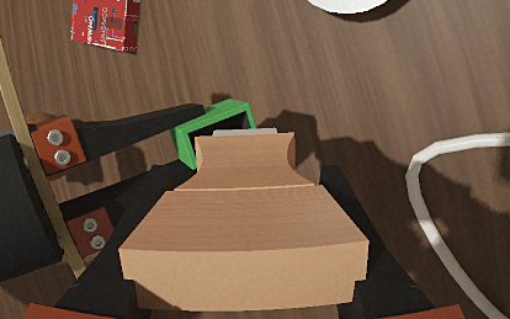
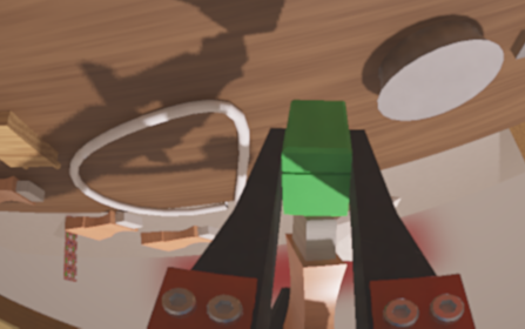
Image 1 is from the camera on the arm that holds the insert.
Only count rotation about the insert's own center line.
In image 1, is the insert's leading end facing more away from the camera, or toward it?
Away
